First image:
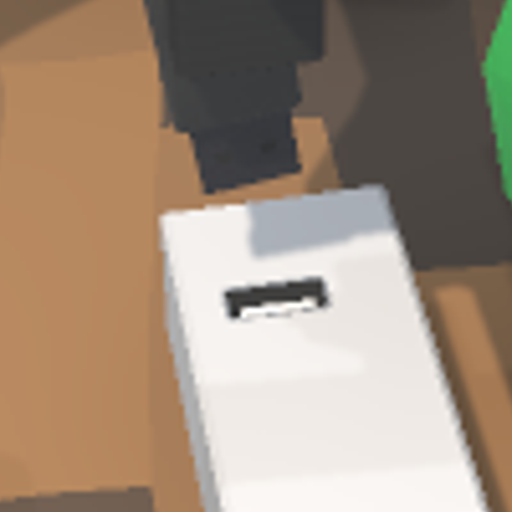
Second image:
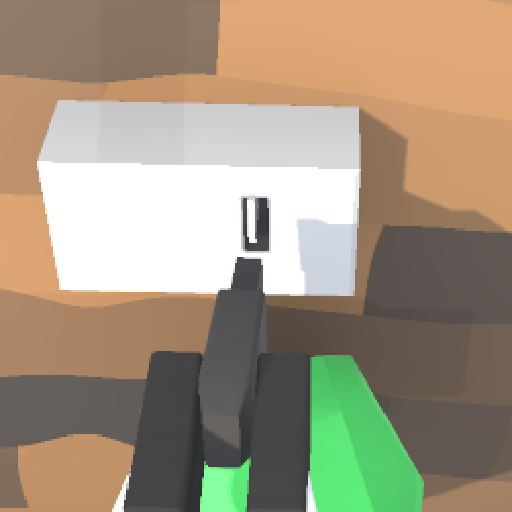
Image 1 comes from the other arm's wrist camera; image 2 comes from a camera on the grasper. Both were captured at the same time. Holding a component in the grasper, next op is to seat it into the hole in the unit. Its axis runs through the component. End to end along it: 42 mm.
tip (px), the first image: (250,172)
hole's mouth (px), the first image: (276,298)
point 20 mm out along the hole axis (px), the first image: (274,181)
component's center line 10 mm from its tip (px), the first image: (237,113)
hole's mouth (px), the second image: (255,224)
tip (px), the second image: (250,287)
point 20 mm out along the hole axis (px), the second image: (249,293)
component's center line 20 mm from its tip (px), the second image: (238,354)
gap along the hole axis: 21.6 mm
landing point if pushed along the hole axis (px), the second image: (256,212)
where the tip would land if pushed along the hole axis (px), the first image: (253,300)

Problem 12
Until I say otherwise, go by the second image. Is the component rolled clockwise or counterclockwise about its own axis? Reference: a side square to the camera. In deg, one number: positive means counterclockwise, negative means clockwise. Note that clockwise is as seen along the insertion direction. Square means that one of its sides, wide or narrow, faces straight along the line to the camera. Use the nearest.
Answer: +10

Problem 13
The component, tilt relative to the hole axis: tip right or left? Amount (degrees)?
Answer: right, 3 degrees

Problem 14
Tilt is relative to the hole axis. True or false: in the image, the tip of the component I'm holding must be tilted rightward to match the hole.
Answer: False

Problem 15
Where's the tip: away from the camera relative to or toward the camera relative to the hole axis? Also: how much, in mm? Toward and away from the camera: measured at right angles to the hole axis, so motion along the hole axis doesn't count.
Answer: toward, 2.9 mm

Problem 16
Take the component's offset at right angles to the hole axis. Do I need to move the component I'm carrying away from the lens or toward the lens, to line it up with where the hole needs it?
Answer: I need to move it away from the lens.

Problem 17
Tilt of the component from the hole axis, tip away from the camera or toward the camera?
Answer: away

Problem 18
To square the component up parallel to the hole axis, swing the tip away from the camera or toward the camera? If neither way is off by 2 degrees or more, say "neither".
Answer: toward
